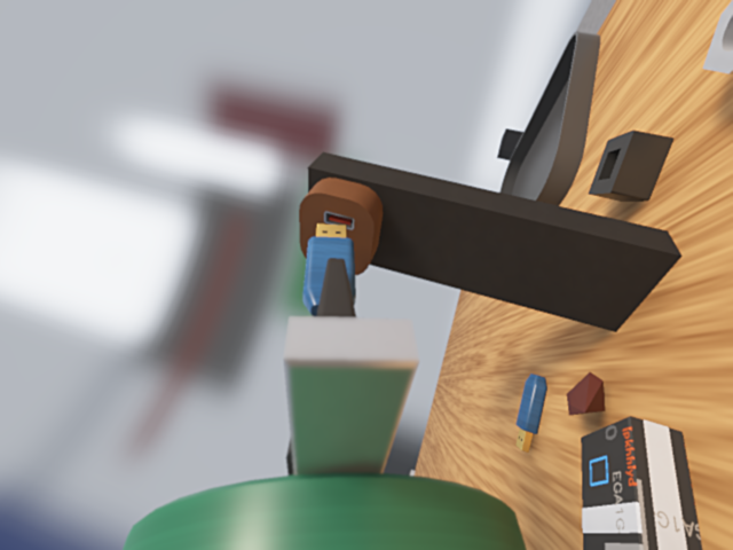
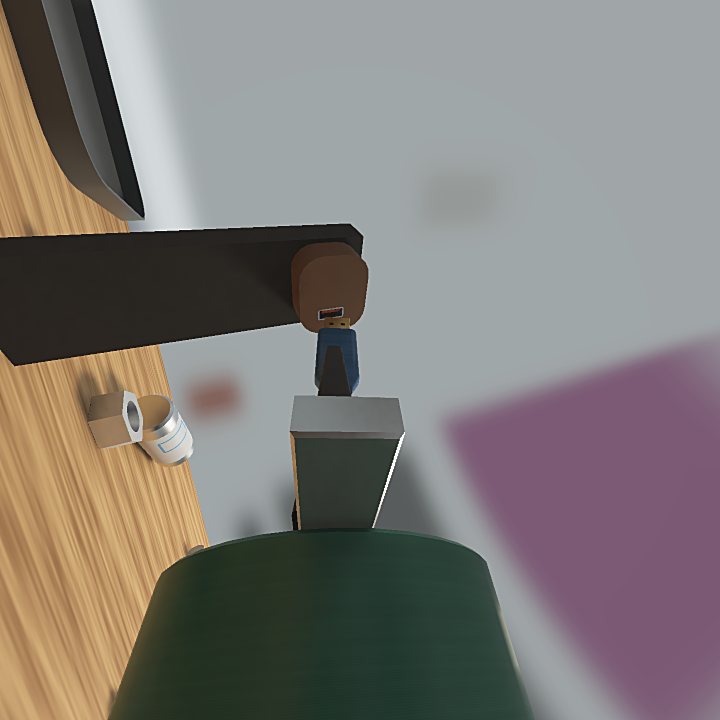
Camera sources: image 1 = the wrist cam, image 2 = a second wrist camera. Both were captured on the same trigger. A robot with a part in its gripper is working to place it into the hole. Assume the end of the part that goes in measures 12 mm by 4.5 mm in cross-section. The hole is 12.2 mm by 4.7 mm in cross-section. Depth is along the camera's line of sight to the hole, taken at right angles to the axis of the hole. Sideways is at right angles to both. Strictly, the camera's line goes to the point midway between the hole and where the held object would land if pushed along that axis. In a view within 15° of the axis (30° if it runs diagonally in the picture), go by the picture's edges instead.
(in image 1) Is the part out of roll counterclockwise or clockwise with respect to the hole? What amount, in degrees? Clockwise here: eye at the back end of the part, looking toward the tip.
0°
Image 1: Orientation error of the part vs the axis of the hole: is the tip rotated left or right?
left
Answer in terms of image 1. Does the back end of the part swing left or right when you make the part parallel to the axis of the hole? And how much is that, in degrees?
18° left
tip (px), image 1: (331, 228)
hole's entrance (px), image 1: (339, 220)
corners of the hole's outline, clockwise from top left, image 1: (325, 212), (352, 219), (352, 228), (325, 221)
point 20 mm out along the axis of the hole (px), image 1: (321, 246)
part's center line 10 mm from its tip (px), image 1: (331, 243)
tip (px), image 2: (337, 321)
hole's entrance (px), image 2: (330, 313)
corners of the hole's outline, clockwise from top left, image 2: (319, 311), (342, 307), (341, 315), (319, 319)
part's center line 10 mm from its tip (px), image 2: (336, 333)
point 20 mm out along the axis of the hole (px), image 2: (344, 336)
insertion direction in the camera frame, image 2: [-0.39, -0.64, 0.66]
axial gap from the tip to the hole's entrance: 7.1 mm
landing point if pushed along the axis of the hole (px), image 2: (332, 313)
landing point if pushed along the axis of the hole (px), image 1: (337, 220)
